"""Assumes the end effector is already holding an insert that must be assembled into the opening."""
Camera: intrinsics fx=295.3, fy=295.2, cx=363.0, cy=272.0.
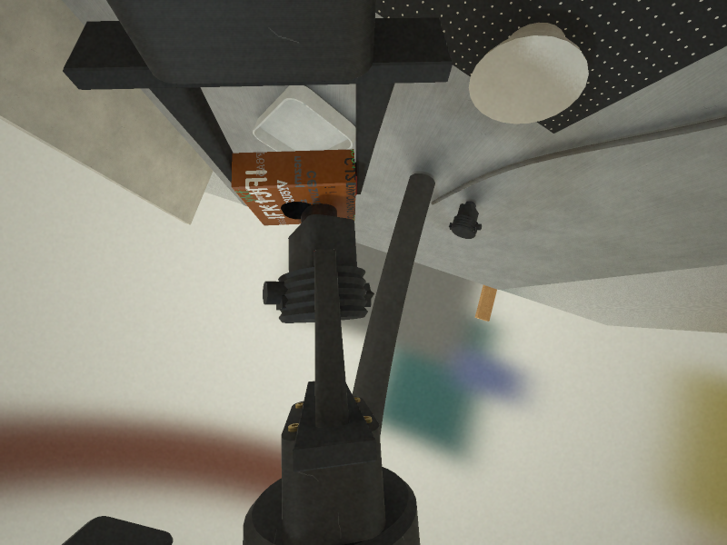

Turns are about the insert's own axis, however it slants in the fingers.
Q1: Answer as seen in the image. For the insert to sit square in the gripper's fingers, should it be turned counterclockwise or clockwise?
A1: Counterclockwise

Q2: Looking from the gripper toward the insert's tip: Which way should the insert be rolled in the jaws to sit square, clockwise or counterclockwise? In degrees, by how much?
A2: Counterclockwise, 21°

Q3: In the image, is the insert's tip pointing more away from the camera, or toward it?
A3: Away

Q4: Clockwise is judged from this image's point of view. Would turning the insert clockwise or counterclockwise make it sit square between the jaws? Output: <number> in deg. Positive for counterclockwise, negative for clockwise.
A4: 21
